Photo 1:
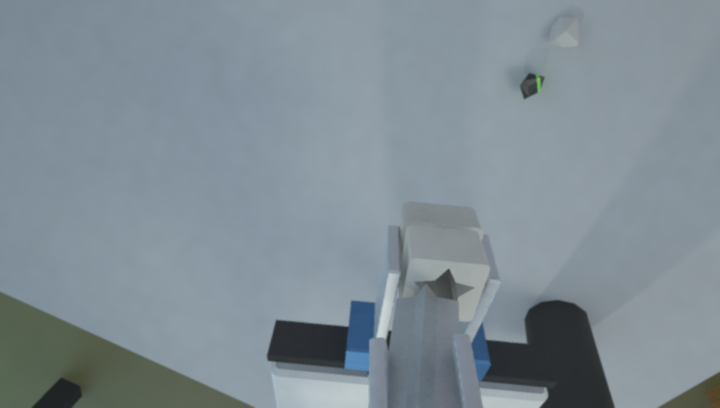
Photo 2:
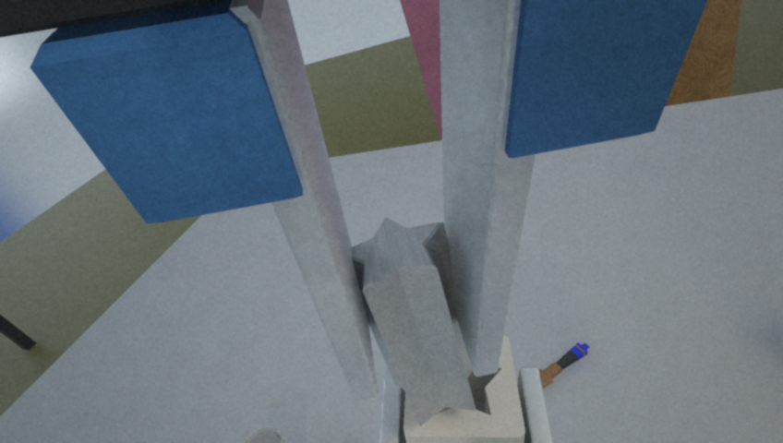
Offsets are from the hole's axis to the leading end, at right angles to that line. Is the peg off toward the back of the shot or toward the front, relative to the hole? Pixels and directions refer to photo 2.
Toward the front
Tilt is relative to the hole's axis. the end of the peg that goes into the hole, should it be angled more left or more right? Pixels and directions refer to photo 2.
left
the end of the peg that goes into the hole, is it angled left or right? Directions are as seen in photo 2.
right
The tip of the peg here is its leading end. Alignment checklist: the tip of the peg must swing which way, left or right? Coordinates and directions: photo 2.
left
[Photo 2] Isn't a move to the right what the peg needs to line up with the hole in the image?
Yes
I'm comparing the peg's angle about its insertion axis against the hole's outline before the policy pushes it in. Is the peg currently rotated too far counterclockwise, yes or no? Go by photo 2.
Yes.
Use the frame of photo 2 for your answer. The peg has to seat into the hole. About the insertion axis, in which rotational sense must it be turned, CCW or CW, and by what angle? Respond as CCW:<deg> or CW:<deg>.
CW:12
